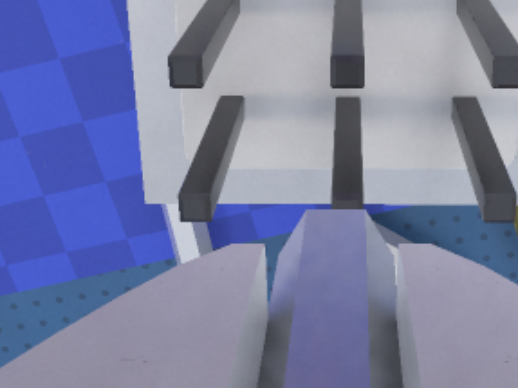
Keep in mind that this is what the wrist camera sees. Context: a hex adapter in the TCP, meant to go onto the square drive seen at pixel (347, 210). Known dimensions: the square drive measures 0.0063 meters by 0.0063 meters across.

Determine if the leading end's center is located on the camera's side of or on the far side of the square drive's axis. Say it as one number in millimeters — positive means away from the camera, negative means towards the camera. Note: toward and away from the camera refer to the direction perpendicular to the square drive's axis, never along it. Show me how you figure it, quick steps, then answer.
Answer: Leading end at [336, 254], square drive at [347, 210]
Gap along the axis ≈ 49.1 mm
Pushed straight on, it lands at [340, 128]
Its miss has a component of 81.9 px towards the camera
Scale that way ≈ 4.78 px/mm
Offset = 81.9 / 4.78 = 17.1 mm
Answer: -17.1

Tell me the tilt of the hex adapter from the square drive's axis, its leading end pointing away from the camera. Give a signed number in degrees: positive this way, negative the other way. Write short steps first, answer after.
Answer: If it were straight, the hex adapter would be seen about 29° from end-on
It's seen about 26° from end-on
Its tail end leans 29 - 26 = 3° towards the camera, so its leading end points away from the camera
Answer: +3

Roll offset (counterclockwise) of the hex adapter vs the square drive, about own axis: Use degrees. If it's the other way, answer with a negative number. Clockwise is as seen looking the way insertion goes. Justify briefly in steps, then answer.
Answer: Across its leading end, its midline runs from [282, 254] to [390, 254]
Matched to the square drive, that would run from [282, 254] to [390, 254]
So it's rolled about 0°
Answer: 0

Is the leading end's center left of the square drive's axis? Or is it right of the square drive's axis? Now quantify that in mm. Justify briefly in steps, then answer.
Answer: Leading end at [336, 254], square drive at [347, 210]
Gap along the axis ≈ 49.1 mm
Pushed straight on, it lands at [340, 128]
Its miss has a component of 8.8 px left
Scale that way ≈ 5.2 px/mm
Offset = 8.8 / 5.2 = 1.7 mm
Answer: left, 1.7 mm
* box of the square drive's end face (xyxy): [334, 198, 360, 222]
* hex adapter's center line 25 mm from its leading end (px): [331, 356]
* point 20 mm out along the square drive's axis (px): [347, 260]
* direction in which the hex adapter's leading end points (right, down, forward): [0.01, -0.32, 0.95]
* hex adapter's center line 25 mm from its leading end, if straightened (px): [332, 363]
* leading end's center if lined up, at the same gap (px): [346, 359]
